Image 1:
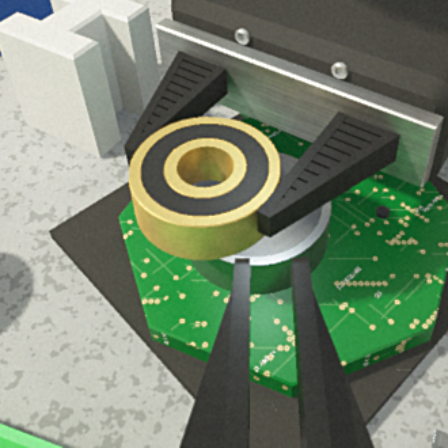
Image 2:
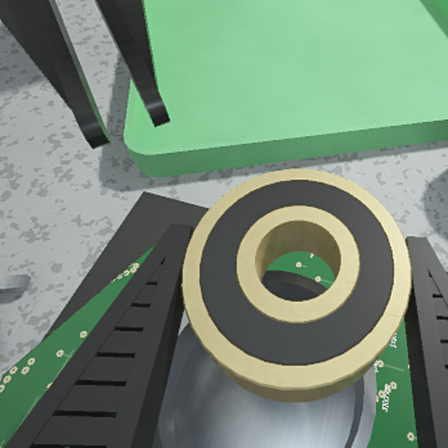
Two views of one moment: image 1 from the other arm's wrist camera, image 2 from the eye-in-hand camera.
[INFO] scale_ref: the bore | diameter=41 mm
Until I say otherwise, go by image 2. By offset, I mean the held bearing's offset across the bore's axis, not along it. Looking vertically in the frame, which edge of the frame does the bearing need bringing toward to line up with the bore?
The bottom edge
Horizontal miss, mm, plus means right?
6 mm
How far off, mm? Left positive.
-6 mm
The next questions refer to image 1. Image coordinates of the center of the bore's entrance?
(255, 202)
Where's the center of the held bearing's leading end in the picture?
(208, 200)
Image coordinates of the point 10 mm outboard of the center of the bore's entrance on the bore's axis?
(254, 179)
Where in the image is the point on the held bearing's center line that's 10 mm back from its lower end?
(206, 175)
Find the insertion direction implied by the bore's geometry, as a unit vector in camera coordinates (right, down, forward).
[0.01, 0.75, 0.66]
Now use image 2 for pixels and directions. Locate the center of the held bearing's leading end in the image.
(298, 286)
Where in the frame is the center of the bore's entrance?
(264, 379)
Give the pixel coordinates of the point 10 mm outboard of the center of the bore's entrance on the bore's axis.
(261, 369)
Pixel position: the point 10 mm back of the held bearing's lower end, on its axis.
(298, 266)
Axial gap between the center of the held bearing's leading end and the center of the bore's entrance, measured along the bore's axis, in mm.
12 mm
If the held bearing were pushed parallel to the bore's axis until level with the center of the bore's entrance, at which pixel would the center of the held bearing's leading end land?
(297, 305)
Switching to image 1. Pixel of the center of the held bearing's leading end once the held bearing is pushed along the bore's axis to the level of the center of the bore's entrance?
(211, 226)
